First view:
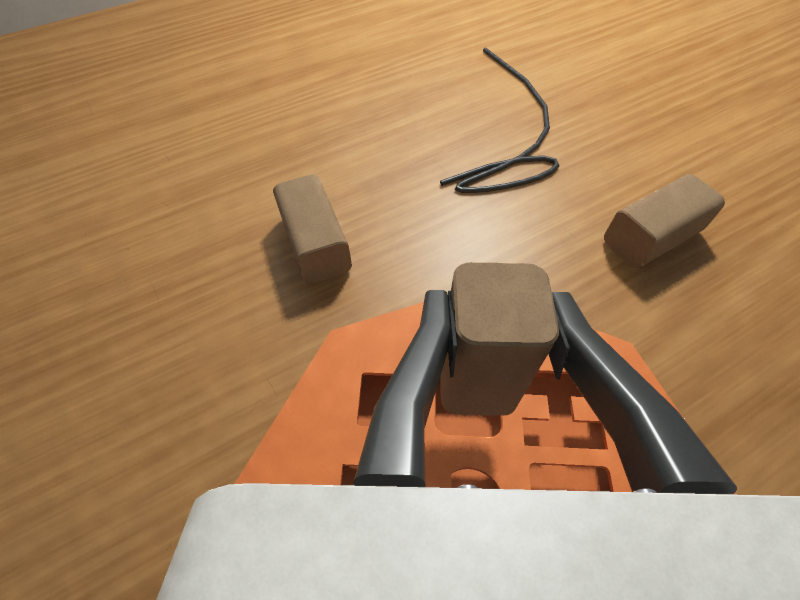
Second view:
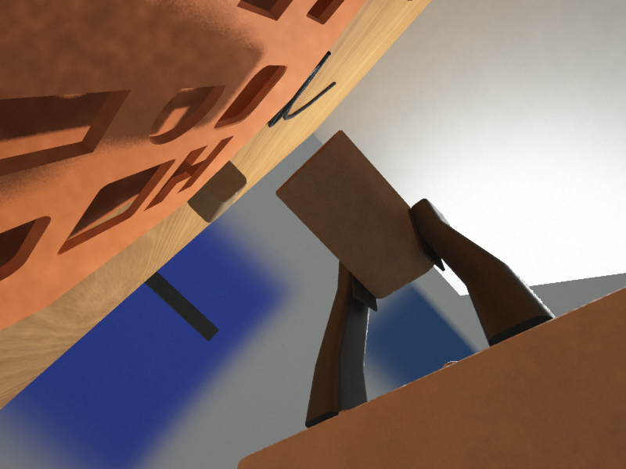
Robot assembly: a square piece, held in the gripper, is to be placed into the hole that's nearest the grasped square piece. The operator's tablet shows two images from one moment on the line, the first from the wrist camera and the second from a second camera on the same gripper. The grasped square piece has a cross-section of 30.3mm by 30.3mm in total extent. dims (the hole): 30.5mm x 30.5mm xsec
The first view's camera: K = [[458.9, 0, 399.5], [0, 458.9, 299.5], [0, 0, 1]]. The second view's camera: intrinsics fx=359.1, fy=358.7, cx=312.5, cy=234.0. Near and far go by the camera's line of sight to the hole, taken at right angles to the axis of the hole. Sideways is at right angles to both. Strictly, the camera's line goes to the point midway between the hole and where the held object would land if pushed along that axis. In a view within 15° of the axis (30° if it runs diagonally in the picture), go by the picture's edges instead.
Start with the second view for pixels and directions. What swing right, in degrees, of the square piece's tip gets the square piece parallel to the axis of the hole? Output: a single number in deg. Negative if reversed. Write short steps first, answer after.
Tip at (308, 160)
50 mm back along its center line: (391, 250)
If it were straight, that would be at (392, 251)
The difference has a component of 0.0 px right
At about 2.46 px/mm, that's 0.0 / 2.46 = 0.0 mm
Its back end leans asin(0.0 / 50) = 0° that way
Answer: 0
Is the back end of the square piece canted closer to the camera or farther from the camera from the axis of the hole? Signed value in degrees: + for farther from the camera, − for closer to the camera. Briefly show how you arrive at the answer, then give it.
If it were straight, the square piece would be seen about 89° from end-on
It's seen about 91° from end-on
Its back end leans 91 - 89 = 2° farther from the camera, so its tip points closer to the camera
Answer: 2
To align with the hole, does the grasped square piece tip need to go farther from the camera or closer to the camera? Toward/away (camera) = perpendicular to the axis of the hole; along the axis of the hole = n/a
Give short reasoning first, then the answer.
The second view: tip at (308, 160), hole at (251, 97)
The first view: tip at (476, 380), hole at (468, 403)
Let g be the gap along the axis, d the offset away from the second view's camera, and s the offset to the right in the second view
s ≈ -0.4 mm
In the second view it looks 30.4 mm out along the axis: 0.97 g + 0.23 d = 30.4
In the first view it looks 10.0 mm out along the axis: 0.36 g + 0.93 d = 10.0
Solving: g = 31.7 mm, d = -1.5 mm
Answer: farther
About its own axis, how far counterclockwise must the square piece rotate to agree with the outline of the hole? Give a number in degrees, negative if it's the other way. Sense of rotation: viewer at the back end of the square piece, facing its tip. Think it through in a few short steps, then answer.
Across its tip, its midline runs from (284, 182) to (334, 135)
Matched to the hole, that would run from (283, 183) to (334, 134)
So it's rolled about 2° counterclockwise
Answer: -2
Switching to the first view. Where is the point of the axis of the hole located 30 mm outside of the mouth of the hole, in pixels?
(476, 378)
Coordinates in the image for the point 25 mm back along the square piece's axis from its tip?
(486, 352)
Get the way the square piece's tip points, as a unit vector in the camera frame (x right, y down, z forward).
[0.00, 0.55, 0.83]
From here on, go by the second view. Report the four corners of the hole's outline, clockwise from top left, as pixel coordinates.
(262, 66), (290, 66), (244, 121), (209, 131)
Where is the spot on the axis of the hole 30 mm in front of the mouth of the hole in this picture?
(306, 156)
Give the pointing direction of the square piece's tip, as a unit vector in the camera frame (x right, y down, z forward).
[-0.69, -0.71, -0.17]
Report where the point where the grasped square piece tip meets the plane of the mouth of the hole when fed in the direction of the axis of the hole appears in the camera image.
(250, 97)
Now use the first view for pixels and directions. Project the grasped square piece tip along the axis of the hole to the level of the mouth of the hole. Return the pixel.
(468, 406)
